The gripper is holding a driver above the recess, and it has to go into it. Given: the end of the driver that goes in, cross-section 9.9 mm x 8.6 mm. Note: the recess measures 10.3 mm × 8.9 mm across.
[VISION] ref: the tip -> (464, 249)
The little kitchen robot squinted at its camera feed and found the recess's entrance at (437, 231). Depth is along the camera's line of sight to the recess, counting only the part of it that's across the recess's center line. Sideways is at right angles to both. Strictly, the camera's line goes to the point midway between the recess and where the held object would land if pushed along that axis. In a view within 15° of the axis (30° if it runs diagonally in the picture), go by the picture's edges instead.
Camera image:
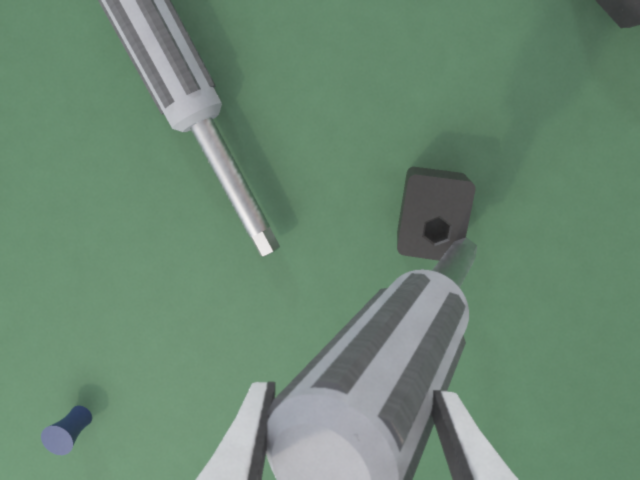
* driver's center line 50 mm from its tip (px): (436, 293)
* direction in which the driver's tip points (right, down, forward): [0.42, -0.24, 0.88]
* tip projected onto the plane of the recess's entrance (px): (463, 247)
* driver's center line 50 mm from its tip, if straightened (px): (488, 300)
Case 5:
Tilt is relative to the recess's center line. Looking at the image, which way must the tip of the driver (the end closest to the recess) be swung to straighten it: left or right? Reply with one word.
left
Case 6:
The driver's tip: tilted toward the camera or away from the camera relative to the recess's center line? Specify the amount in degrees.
away, 8°
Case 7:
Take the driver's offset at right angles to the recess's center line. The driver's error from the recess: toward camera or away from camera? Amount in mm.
Away from camera, 9.7 mm.
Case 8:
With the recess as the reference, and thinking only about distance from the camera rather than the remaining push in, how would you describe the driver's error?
Further from the camera than the target
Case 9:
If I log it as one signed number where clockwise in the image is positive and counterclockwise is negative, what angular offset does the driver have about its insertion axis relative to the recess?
-4°
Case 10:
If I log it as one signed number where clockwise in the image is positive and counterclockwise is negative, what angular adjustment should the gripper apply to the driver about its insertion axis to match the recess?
4°
